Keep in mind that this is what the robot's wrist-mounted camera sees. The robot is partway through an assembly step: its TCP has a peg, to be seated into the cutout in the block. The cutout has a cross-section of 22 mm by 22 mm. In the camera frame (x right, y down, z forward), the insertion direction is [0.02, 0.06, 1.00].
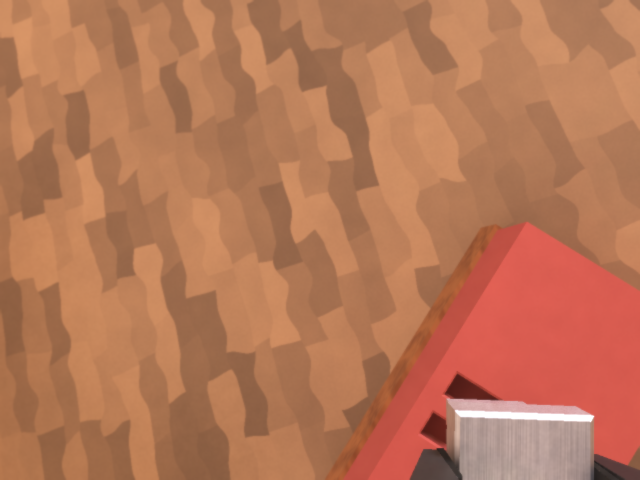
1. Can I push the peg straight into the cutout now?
Not yet. Roll the peg 31 degrees clockwise, as seen from its rear end. Then slide it straight in.
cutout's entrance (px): (469, 423)
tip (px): (483, 438)
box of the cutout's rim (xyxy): [424, 374, 514, 472]
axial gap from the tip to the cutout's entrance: 20.3 mm
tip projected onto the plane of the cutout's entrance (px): (469, 422)
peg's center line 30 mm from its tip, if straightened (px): (512, 469)
